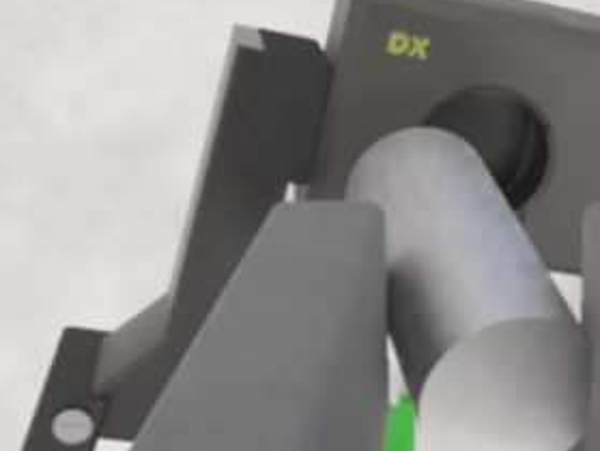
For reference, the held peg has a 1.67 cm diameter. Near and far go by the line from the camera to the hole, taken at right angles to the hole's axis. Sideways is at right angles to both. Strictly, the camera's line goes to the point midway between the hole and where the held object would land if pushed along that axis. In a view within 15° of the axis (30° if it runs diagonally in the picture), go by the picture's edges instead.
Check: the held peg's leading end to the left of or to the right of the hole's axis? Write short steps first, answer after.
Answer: Tip at [417, 193], hole at [482, 159]
Gap along the axis ≈ 9.3 mm
Pushed straight in, it lands at [406, 167]
Its miss has a component of 71.3 px left
Scale that way ≈ 8.09 px/mm
Offset = 71.3 / 8.09 = 8.8 mm
=> left
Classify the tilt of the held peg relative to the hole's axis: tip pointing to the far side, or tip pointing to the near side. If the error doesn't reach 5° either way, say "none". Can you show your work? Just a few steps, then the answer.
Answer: If it were straight, the held peg would be seen about 22° from end-on
It's seen about 29° from end-on
Its rear end leans 29 - 22 = 7° to the far side, so its tip points to the near side
=> near side
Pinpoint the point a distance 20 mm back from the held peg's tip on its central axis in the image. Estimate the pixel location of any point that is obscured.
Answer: [457, 279]
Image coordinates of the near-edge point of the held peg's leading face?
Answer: [386, 136]
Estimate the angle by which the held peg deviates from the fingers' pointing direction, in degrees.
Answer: 18
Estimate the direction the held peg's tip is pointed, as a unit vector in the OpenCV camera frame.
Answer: [-0.25, -0.44, 0.86]
